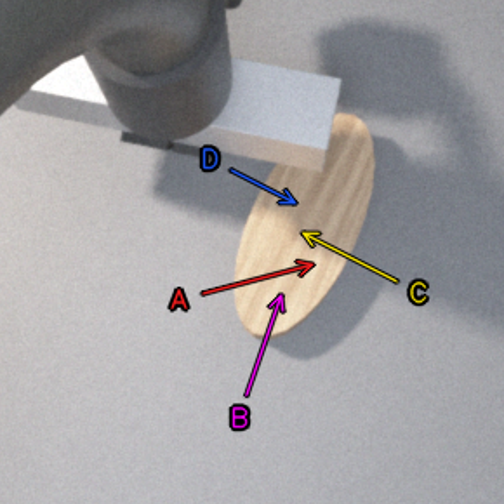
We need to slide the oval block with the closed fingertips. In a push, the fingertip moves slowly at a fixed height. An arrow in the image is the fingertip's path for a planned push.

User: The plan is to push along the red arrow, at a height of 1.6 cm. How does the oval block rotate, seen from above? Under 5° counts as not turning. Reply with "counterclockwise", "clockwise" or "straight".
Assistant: counterclockwise
